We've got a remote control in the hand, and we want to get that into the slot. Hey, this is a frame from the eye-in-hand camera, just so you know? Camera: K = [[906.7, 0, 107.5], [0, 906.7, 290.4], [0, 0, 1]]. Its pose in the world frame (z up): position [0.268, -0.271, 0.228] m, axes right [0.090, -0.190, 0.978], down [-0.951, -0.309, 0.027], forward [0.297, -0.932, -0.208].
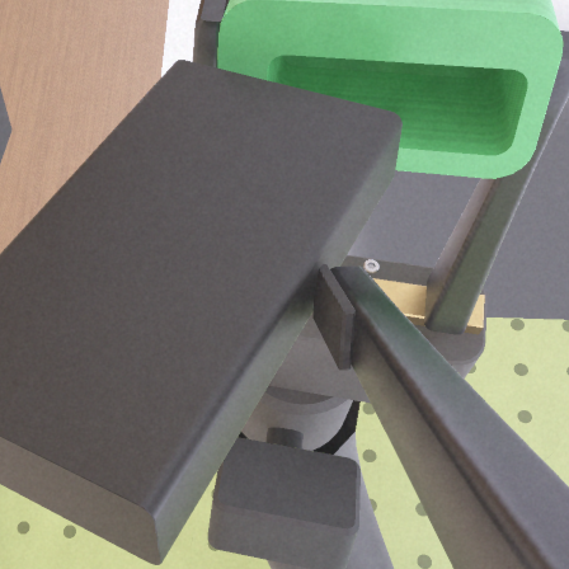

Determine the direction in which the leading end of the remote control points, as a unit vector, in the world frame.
[0.84, -0.38, 0.39]
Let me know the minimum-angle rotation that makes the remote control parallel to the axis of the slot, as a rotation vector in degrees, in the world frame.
[11, 15, -8]
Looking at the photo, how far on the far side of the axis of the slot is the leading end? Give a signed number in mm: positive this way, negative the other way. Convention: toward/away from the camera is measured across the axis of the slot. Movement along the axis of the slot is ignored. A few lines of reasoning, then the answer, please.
Leading end at (280,118), slot at (389,105)
Gap along the axis ≈ 11.9 mm
Pushed straight in, it lands at (287,90)
Its miss has a component of 6.1 px closer to the camera
Scale that way ≈ 4.55 px/mm
Offset = 6.1 / 4.55 = 1.3 mm
Answer: -1.3
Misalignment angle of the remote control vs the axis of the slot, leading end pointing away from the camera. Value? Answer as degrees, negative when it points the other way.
-10
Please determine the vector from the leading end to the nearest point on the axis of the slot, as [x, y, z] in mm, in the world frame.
[-2.9, -1.6, 19.9]
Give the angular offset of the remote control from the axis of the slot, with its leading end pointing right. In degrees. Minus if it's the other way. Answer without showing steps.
18
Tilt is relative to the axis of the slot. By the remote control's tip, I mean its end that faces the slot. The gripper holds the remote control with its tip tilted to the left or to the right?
The tip is tilted to the right.
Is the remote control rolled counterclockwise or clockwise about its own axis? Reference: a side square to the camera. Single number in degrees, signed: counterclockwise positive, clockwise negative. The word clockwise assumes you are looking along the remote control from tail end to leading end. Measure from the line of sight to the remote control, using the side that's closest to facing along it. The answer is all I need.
28
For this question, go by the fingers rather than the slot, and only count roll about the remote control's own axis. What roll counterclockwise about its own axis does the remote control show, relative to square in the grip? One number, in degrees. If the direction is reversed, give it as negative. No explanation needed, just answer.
5
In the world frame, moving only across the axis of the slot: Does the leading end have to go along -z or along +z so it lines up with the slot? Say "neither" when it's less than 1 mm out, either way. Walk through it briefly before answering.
Move right ≈ 20.1 mm, along [-0.11, -0.03, 0.99]
Move farther from the camera ≈ 1.3 mm, along [-0.54, -0.84, -0.08]
z: 20.1 × 0.99 + 1.3 × -0.08 = 19.8 mm
Answer: +z
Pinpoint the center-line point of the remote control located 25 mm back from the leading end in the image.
(221,198)
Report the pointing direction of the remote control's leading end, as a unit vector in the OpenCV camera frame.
[0.53, -0.67, 0.53]
